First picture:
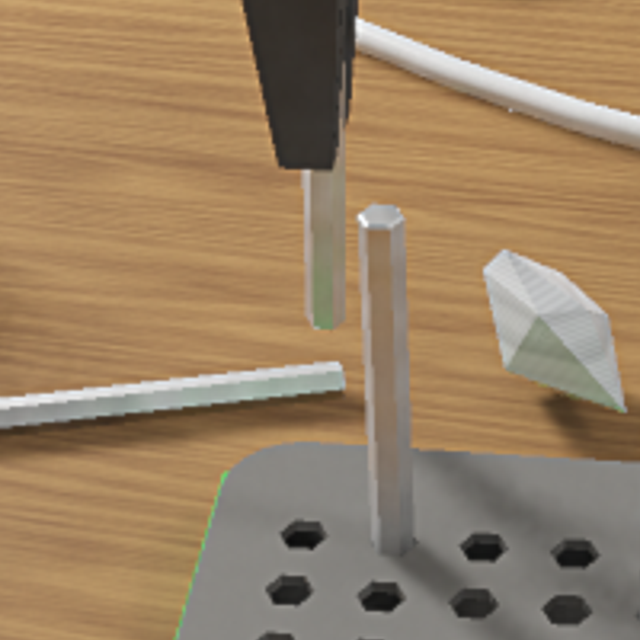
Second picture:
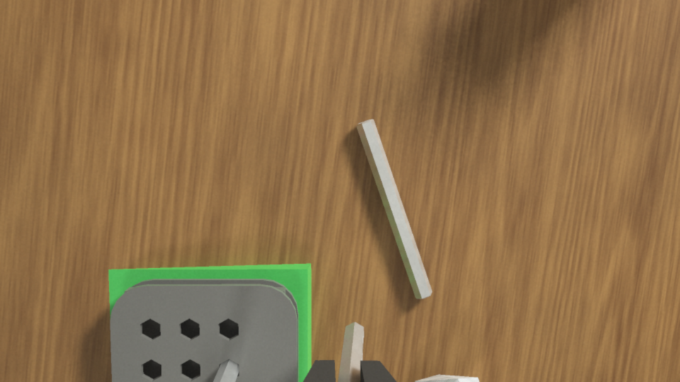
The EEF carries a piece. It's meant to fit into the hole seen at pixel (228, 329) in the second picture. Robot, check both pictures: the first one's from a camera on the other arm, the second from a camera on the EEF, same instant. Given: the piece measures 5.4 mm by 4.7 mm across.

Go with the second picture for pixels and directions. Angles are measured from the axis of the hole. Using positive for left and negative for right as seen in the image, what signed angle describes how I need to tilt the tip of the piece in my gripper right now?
4°
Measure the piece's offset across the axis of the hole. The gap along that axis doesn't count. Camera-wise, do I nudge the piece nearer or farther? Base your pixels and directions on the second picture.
farther
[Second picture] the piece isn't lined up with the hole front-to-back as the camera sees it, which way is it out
forward, toward the camera
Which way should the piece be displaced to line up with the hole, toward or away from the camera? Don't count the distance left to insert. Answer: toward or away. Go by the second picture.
away
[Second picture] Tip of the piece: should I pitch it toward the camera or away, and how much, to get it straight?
Away, 3°
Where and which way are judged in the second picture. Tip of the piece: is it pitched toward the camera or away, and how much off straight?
Toward, 3°
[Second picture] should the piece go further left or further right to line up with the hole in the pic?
further left
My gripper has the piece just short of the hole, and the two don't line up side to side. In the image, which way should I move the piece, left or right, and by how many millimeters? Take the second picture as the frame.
Left, 32.7 mm
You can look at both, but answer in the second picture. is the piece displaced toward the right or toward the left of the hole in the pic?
toward the right
